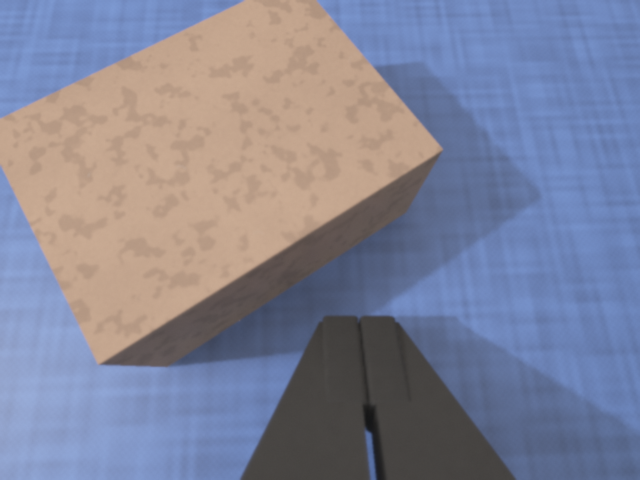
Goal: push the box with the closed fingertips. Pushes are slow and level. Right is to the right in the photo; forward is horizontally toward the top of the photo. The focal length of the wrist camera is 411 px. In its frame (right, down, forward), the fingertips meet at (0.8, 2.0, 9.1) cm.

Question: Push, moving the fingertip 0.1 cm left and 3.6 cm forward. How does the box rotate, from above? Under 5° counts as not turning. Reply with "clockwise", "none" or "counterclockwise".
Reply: counterclockwise
